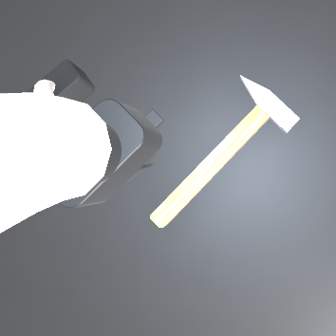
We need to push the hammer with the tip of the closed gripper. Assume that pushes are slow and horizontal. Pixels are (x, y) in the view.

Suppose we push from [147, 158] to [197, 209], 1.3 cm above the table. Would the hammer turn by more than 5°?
Yes.
